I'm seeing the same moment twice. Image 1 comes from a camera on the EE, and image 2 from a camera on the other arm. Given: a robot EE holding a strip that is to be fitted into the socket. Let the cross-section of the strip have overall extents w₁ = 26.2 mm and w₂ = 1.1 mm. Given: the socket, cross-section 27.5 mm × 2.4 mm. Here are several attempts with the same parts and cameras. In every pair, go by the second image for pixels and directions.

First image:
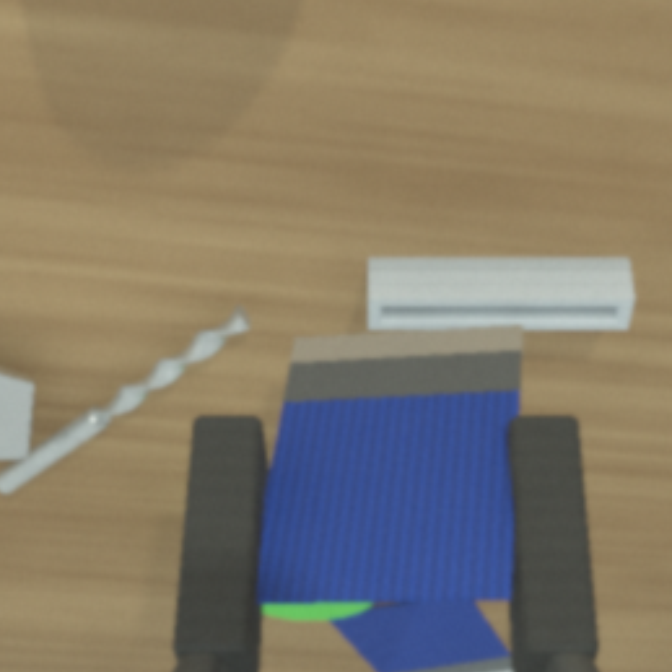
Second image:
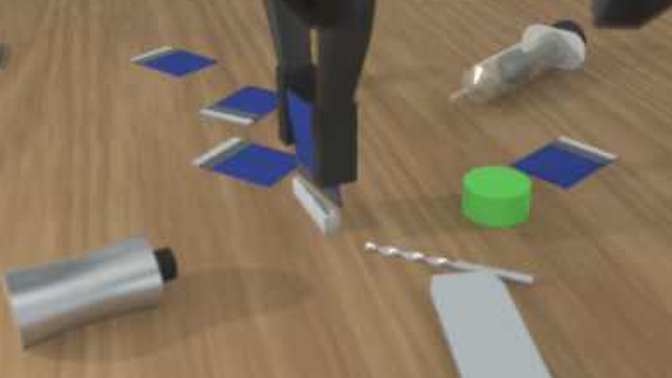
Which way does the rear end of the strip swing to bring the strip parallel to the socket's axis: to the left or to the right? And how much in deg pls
right, 5 degrees
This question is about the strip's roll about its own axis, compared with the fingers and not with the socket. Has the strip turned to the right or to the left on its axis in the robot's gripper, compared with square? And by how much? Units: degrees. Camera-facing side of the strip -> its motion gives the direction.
right, 10 degrees
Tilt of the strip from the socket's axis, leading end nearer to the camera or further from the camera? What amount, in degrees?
further, 8 degrees
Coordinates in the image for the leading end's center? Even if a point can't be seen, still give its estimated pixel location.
(320, 199)

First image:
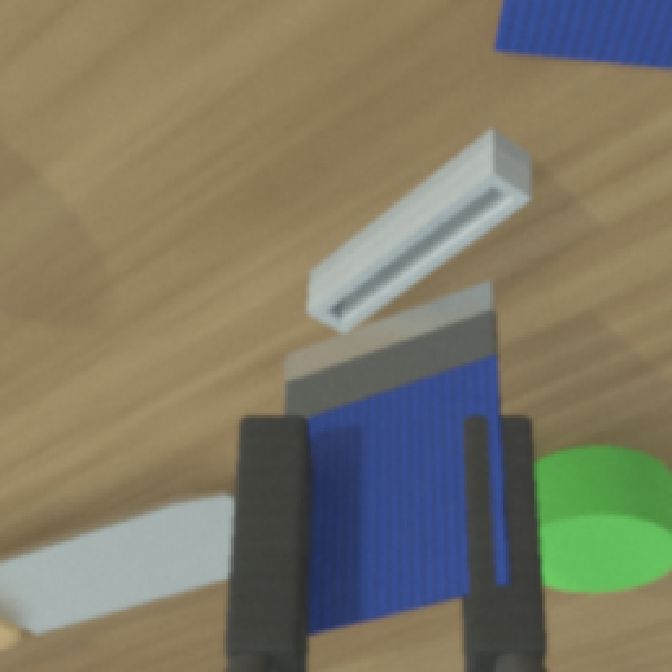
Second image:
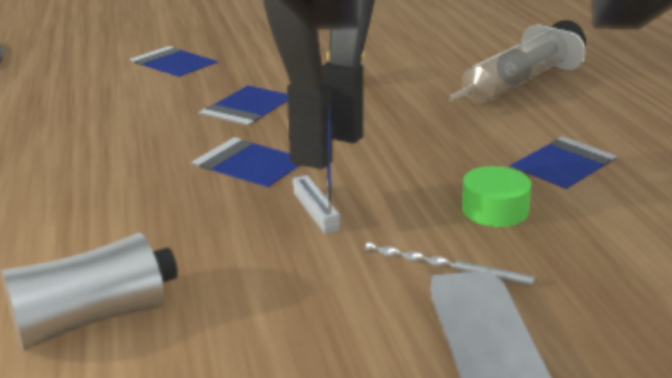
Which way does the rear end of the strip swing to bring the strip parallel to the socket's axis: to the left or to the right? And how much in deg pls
0 degrees
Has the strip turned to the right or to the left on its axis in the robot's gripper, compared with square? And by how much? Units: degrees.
right, 30 degrees
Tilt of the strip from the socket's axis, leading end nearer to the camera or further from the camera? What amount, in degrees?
nearer, 2 degrees
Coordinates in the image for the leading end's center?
(329, 194)
